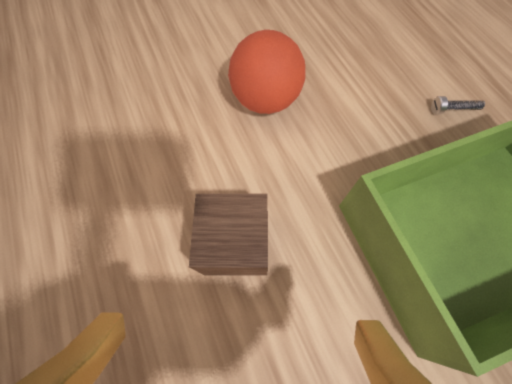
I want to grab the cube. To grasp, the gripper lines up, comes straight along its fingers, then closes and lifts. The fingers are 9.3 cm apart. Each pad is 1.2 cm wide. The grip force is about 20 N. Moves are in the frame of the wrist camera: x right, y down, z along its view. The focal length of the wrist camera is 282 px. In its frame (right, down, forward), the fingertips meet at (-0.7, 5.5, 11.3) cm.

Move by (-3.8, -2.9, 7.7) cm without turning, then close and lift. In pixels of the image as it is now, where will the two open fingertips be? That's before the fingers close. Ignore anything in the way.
(121, 230) and (257, 232)

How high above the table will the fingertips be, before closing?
2.1 cm

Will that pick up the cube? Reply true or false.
false
